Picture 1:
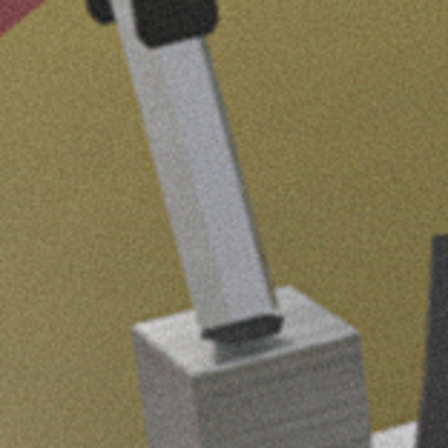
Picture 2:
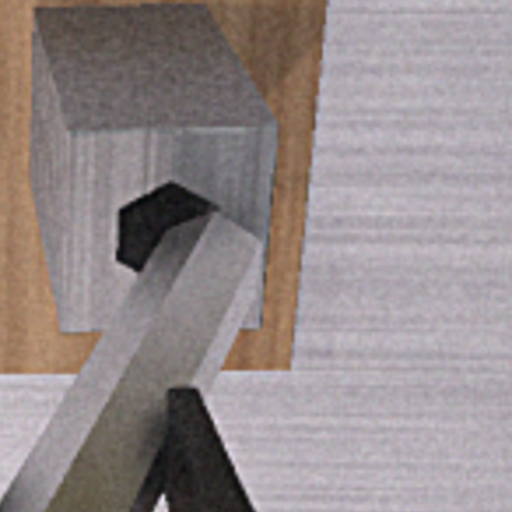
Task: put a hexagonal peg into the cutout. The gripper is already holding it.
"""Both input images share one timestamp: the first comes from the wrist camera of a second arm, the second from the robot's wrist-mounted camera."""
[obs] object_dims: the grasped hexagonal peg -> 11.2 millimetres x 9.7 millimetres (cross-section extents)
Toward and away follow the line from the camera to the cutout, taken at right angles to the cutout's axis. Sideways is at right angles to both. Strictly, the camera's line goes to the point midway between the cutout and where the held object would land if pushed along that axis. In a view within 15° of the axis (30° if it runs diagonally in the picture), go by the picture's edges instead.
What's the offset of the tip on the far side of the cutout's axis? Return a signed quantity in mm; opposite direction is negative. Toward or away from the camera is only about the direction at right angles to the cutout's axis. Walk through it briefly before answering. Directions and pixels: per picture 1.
Picture 1: tip at [240, 319], cutout at [242, 327]
Picture 2: tip at [212, 260], cutout at [167, 234]
Let g be the gap along the axis, d the offset away from picture 1's camera, and s the offset to the right in picture 1
s ≈ -0.2 mm
In picture 1 it looks 1.0 mm out along the axis: 0.94 g + 0.35 d = 1.0
In picture 2 it looks 4.2 mm out along the axis: 0.42 g - 0.61 d - 0.67 s = 4.2
Solving: g = 2.8 mm, d = -4.7 mm
Answer: -4.7

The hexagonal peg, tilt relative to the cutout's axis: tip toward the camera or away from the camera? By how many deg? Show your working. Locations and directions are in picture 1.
If it were straight, the hexagonal peg would be seen about 69° from end-on
It's seen about 90° from end-on
Its back end leans 90 - 69 = 21° away from the camera, so its tip points toward the camera
Answer: toward, 21 degrees

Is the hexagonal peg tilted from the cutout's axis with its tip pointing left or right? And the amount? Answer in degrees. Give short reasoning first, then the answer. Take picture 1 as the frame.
Tip at [240, 319]
30 mm back along its center line: [179, 95]
If it were straight, that would be at [211, 96]
The difference has a component of 32.5 px left
At about 7.89 px/mm, that's 32.5 / 7.89 = 4.1 mm
Its back end leans asin(4.1 / 30) = 8° that way, so its tip points right
Answer: right, 8 degrees
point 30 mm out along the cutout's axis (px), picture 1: [214, 108]
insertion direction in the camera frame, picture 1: [0.12, 0.95, 0.28]
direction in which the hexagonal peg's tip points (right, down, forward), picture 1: [0.26, 0.96, -0.07]
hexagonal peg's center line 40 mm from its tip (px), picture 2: [112, 445]
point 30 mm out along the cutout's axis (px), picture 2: [217, 367]
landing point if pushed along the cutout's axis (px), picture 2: [207, 249]
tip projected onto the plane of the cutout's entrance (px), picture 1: [243, 340]
